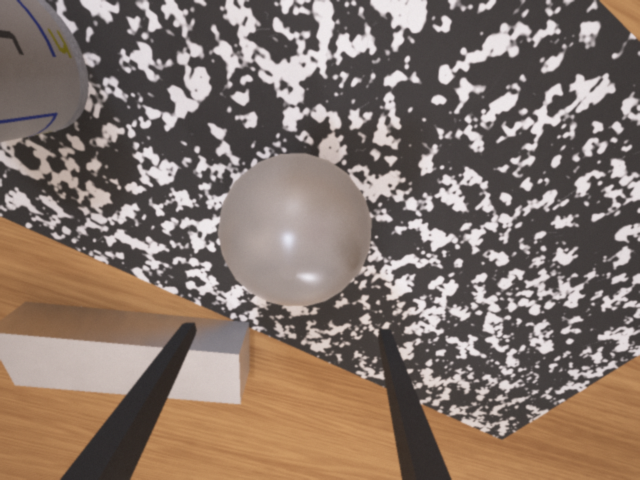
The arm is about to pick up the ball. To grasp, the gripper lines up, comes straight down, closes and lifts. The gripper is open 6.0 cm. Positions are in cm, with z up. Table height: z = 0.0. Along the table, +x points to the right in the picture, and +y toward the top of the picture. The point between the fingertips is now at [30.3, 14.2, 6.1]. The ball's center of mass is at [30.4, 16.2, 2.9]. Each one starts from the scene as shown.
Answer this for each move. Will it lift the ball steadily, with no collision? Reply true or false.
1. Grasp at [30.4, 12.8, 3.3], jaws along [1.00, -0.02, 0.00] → false
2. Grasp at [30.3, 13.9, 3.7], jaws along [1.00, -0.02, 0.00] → false
